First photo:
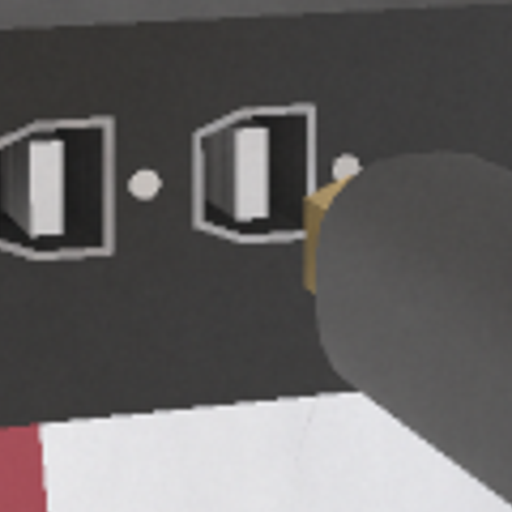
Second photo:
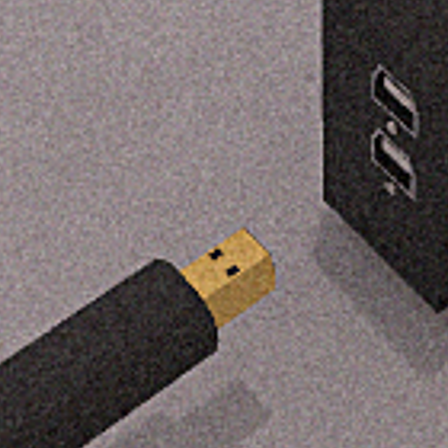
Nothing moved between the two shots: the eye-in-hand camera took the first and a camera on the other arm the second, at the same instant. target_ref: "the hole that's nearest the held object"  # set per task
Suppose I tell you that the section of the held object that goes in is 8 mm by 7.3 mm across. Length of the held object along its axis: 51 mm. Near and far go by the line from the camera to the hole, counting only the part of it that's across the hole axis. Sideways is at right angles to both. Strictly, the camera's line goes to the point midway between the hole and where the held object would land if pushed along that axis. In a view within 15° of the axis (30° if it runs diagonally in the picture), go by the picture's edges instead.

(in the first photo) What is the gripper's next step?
It's lined up and straight, so guide it straight in.
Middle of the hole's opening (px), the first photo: x=254, y=175
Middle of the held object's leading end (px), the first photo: x=360, y=237
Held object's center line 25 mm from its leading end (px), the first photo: x=499, y=318
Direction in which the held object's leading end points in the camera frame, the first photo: [-0.37, 0.00, 0.93]
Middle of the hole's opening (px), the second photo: x=393, y=160
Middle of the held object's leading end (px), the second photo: x=258, y=254
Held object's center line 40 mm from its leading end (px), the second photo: x=12, y=425
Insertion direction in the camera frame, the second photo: [0.74, -0.47, 0.47]
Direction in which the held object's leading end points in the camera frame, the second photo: [0.74, -0.47, 0.47]
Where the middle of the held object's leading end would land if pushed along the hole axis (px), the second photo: x=392, y=160
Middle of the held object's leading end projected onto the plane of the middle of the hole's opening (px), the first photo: x=255, y=175
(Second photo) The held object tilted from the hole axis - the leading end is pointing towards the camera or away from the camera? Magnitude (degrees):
0 degrees
